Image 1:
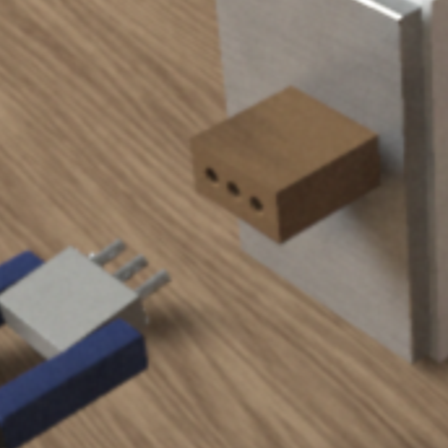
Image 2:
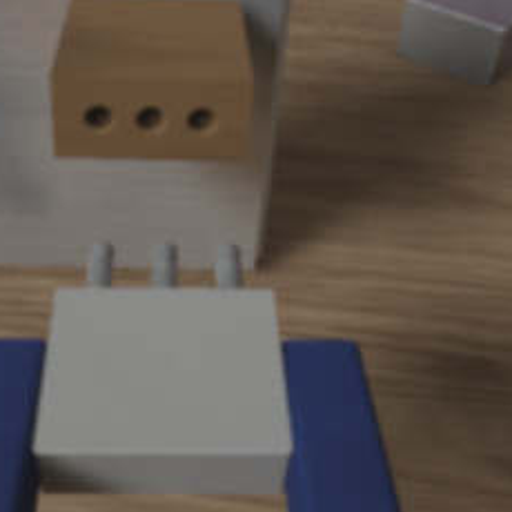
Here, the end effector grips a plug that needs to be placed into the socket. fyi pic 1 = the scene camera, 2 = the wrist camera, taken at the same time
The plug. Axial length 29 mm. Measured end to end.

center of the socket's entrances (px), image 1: (233, 191)
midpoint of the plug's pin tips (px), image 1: (144, 259)
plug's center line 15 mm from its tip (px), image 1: (89, 299)
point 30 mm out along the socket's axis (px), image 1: (127, 250)
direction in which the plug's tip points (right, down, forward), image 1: [0.70, -0.50, 0.51]
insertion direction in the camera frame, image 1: [0.71, -0.39, 0.59]
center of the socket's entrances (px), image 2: (151, 120)
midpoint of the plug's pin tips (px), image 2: (165, 250)
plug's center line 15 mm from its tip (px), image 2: (164, 350)
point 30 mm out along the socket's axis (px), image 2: (145, 247)
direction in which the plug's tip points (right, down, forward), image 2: [-0.01, -0.65, 0.76]
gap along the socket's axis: 27.6 mm
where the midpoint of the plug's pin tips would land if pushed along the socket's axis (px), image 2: (166, 134)
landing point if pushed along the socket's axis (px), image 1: (241, 204)

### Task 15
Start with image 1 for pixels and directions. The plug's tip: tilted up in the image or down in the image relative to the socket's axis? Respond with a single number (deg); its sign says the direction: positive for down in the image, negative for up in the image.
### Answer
-6

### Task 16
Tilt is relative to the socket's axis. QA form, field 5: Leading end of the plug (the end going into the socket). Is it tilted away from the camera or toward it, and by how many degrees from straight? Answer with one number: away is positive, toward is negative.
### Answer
-5°

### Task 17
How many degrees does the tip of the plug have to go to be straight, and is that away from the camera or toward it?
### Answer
5°, away from the camera

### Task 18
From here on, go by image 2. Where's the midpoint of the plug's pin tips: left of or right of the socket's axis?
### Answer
right

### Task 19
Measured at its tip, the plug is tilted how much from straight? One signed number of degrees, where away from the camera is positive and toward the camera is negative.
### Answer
-8°

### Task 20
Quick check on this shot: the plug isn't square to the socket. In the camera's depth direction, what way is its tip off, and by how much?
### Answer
Toward the camera, 8°
